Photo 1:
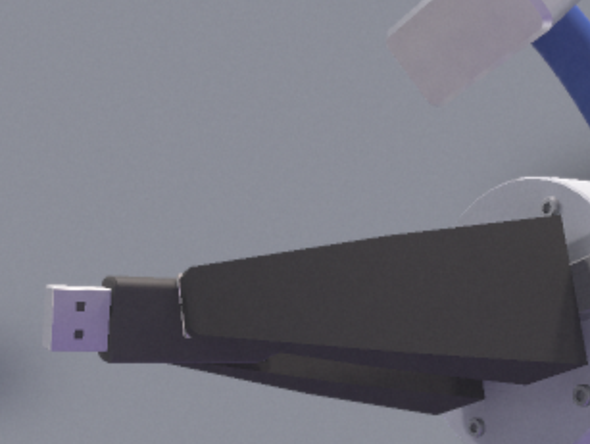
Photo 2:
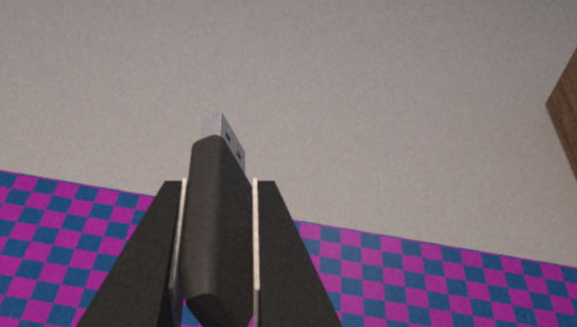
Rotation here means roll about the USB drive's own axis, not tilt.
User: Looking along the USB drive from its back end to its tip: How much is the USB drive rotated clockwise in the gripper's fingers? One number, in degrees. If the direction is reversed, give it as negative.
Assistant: -25

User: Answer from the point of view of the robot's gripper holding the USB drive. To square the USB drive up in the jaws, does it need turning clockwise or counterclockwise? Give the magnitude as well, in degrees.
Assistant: clockwise, 25°

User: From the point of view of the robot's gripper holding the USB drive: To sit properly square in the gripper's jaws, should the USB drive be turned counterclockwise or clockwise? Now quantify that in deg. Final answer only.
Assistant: clockwise, 25°
